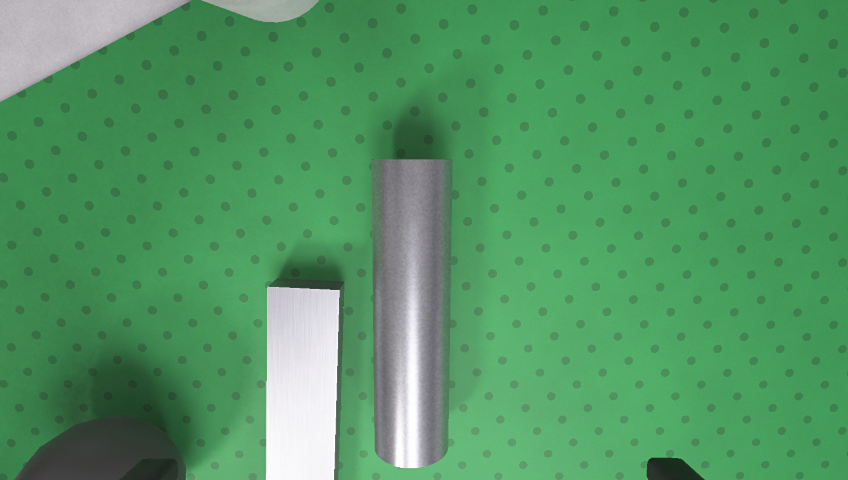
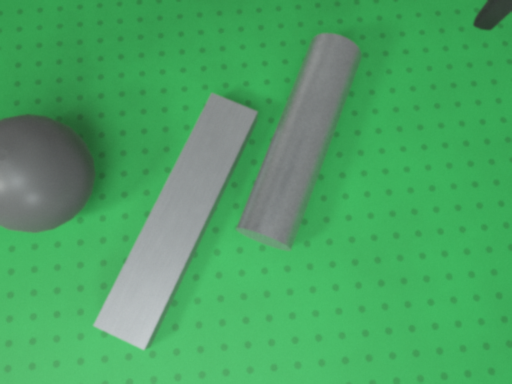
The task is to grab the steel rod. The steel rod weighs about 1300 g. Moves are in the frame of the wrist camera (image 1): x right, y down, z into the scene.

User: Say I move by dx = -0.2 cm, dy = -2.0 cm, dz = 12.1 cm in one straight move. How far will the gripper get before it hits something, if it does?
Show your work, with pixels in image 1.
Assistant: Path of the gripper's tip: [414, 469] to [415, 300]
Height above the table: 16.5 cm to 4.3 cm
Nothing is in the way.
Answer: All the way

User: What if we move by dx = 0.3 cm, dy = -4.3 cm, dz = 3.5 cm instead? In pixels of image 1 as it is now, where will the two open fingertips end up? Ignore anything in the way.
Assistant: [252, 252] and [600, 254]
